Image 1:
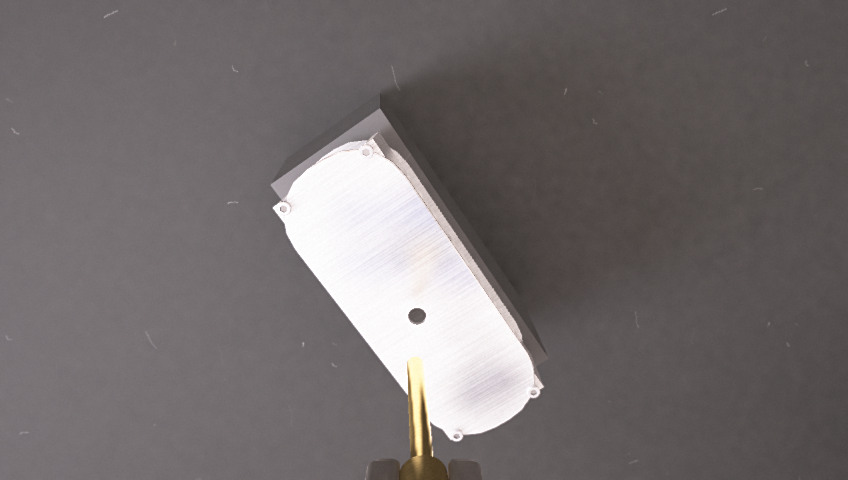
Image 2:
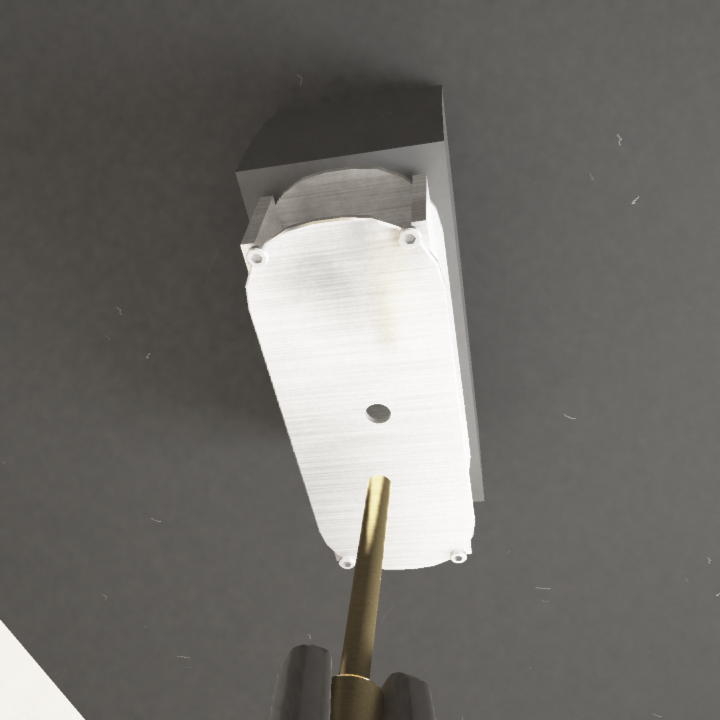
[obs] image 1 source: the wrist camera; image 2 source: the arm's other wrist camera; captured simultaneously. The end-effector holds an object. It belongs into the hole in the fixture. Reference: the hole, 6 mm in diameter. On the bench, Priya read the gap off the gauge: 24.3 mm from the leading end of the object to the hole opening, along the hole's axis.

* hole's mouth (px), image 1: (417, 316)
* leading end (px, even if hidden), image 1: (415, 363)
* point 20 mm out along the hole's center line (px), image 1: (416, 345)
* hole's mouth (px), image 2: (378, 413)
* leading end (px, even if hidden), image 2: (379, 481)
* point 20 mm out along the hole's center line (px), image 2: (373, 476)
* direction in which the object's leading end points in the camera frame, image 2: [0.12, -0.59, 0.80]
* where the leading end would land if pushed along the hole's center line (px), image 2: (385, 404)
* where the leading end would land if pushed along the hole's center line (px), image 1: (416, 325)
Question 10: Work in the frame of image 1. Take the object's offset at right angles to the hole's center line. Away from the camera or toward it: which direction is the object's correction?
Toward the camera.
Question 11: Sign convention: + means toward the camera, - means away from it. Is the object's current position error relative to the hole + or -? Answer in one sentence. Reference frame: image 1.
The error is -.
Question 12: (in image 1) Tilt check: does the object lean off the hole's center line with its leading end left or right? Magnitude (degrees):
3 degrees left
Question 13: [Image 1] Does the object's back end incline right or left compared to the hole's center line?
right
